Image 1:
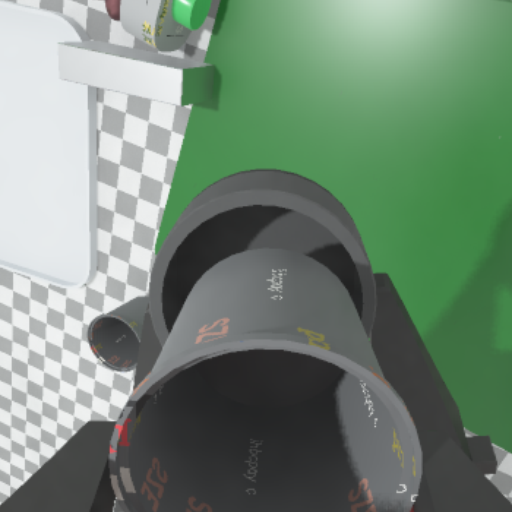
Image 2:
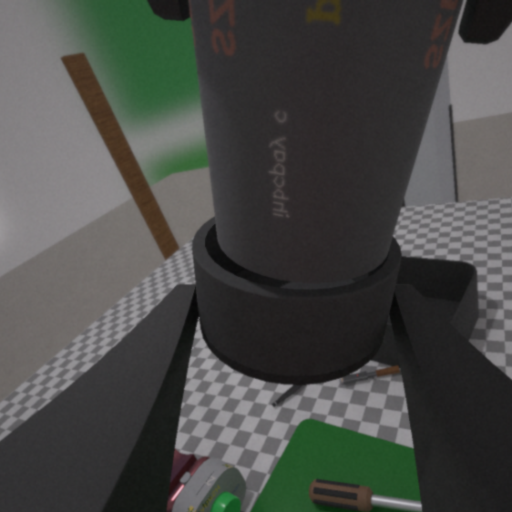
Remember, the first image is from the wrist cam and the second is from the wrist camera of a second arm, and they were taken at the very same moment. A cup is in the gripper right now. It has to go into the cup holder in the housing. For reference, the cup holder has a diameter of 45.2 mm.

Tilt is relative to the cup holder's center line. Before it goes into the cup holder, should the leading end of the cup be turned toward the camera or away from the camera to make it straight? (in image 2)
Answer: toward

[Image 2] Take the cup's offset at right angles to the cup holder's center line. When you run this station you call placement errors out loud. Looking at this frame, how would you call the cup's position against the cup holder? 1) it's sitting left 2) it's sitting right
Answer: 2

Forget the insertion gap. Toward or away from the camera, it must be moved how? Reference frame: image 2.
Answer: Away from the camera

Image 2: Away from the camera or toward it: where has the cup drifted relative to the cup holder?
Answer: Toward it

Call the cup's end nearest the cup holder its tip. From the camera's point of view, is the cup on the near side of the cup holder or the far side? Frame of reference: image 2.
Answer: The near side.
